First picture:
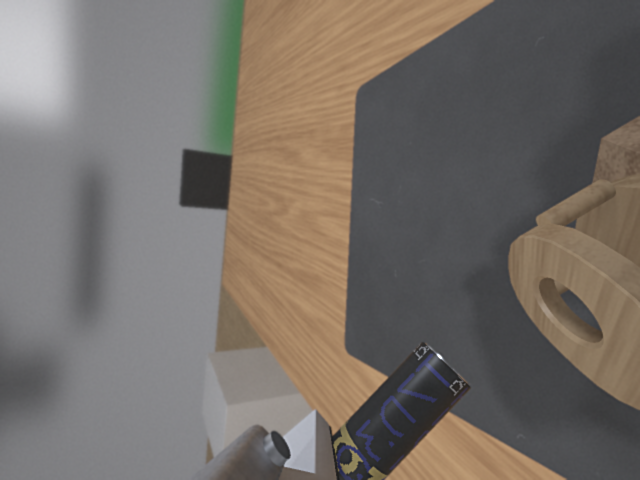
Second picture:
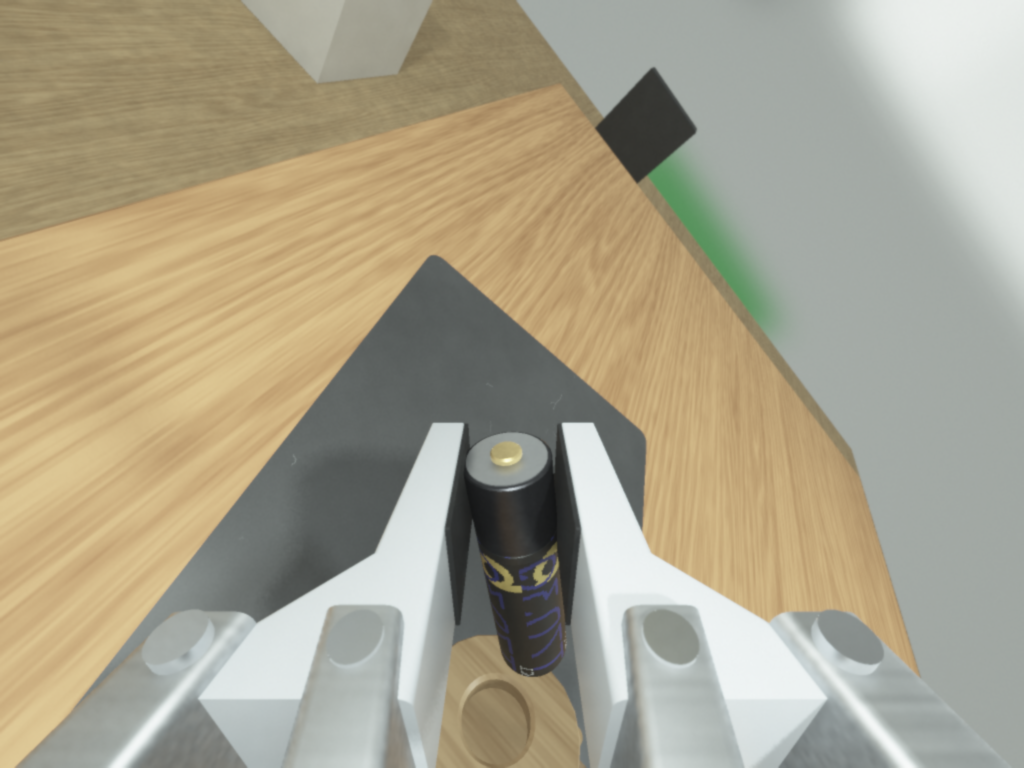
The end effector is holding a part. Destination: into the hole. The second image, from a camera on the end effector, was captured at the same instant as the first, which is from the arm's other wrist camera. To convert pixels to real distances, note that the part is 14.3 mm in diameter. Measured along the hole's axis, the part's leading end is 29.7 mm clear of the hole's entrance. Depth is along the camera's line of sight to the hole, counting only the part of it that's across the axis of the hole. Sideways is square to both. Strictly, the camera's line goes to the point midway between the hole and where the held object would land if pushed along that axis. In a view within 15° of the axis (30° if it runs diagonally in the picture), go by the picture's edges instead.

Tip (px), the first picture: [446, 363]
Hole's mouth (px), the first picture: [564, 311]
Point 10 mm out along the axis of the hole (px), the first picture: [528, 333]
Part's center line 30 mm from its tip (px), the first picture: [358, 456]
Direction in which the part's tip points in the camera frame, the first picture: [0.69, -0.72, 0.01]
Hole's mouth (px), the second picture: [497, 716]
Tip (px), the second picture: [533, 640]
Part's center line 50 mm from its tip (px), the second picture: [506, 456]
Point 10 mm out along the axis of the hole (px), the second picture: [503, 695]
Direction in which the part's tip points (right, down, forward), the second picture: [0.11, 0.88, 0.46]
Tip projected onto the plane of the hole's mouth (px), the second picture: [509, 710]
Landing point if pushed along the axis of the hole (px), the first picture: [553, 298]

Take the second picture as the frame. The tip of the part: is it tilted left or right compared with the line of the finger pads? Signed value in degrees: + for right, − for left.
6

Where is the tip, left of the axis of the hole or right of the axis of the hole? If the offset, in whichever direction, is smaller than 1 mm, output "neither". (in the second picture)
Right

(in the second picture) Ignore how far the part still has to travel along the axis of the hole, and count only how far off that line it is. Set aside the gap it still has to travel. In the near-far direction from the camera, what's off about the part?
It's too far from the camera.

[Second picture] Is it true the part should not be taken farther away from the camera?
Yes

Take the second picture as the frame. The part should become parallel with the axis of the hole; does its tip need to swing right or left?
Left

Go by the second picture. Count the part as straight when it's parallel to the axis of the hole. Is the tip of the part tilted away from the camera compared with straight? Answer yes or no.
yes

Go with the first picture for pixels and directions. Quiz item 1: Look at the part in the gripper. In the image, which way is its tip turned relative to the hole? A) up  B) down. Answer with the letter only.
A

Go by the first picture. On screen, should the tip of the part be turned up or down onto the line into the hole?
down
